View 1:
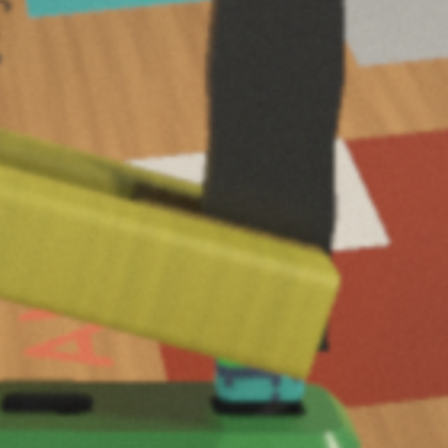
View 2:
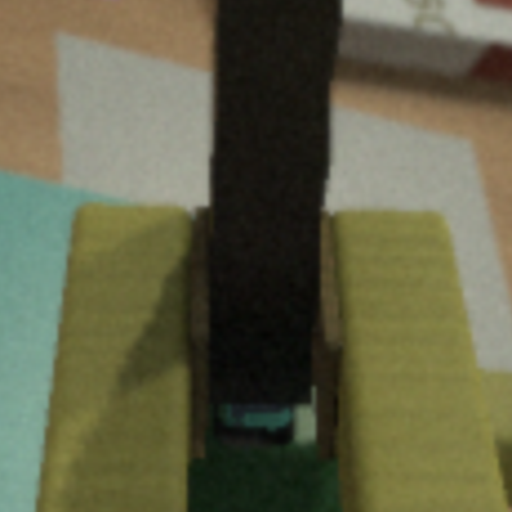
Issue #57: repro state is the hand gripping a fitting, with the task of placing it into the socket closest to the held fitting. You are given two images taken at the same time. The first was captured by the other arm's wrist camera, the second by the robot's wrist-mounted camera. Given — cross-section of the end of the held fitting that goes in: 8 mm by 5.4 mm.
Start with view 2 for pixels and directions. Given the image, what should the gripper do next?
It's lined up and straight, so guide it straight in.
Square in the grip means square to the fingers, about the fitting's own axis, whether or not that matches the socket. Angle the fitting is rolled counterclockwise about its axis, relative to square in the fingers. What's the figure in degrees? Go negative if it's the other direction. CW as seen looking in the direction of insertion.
0.0
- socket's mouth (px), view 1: [257, 405]
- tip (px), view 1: [258, 390]
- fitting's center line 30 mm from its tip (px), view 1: [273, 63]
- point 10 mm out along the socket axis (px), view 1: [262, 302]
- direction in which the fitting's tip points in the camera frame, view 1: [0.00, 0.95, 0.31]
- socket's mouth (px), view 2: [253, 399]
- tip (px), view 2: [254, 386]
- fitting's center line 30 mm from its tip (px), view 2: [270, 91]
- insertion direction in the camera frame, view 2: [-0.01, 0.78, 0.62]
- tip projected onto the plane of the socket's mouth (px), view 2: [253, 399]
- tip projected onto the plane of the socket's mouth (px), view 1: [257, 405]
